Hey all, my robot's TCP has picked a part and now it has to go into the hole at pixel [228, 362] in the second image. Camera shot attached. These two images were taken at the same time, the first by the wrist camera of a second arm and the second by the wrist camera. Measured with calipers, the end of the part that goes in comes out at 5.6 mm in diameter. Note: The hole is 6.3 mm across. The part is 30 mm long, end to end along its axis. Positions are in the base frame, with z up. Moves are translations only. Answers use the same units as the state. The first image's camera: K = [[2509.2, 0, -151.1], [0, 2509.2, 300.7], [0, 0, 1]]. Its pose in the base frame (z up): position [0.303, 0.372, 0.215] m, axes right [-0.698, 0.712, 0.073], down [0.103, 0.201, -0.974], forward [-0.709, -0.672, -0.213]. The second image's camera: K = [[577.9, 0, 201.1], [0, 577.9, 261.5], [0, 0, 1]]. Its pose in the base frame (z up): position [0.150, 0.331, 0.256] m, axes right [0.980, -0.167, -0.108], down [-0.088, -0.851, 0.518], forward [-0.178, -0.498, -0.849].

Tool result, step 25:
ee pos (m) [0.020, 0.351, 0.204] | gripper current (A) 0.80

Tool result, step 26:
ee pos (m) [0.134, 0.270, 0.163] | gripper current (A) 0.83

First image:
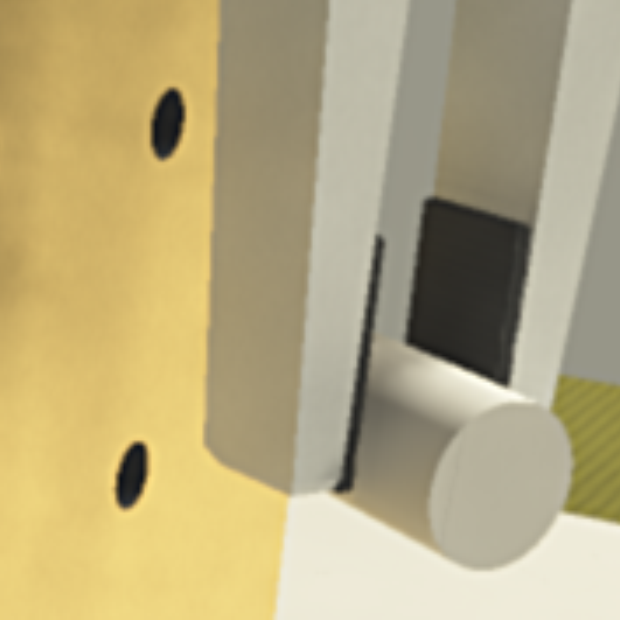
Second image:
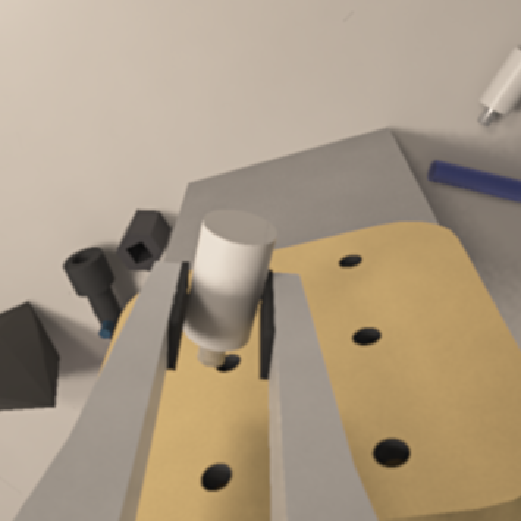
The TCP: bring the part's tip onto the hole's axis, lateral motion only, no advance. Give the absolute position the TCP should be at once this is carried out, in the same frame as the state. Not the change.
[0.133, 0.270, 0.151]

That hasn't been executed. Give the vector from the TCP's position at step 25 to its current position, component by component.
[0.114, -0.081, -0.041]
